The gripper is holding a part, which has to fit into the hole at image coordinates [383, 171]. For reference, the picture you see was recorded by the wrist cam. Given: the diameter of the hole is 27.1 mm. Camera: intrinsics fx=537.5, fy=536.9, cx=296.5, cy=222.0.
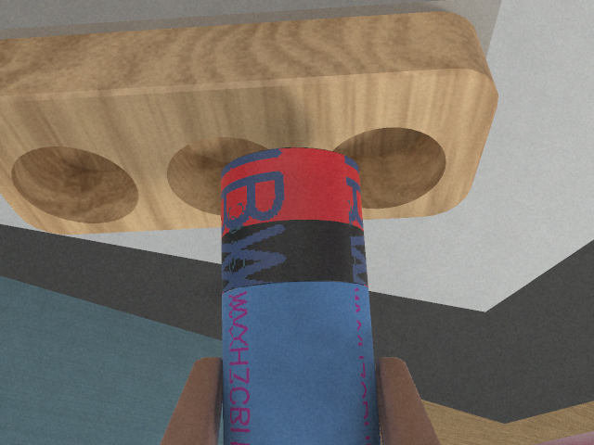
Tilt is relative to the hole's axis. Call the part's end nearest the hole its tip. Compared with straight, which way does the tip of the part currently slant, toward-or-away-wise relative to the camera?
Toward the camera
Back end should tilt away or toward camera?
toward
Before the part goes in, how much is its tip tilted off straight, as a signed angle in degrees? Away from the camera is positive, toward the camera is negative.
-21°
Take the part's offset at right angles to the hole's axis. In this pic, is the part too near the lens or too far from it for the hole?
Too near
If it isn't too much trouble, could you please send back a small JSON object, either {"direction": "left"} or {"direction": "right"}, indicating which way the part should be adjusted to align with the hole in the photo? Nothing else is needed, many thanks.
{"direction": "right"}
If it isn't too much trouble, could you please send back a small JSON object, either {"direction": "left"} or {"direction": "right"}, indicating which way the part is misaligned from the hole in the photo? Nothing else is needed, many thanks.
{"direction": "left"}
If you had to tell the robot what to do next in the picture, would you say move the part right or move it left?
I'd say move it right.
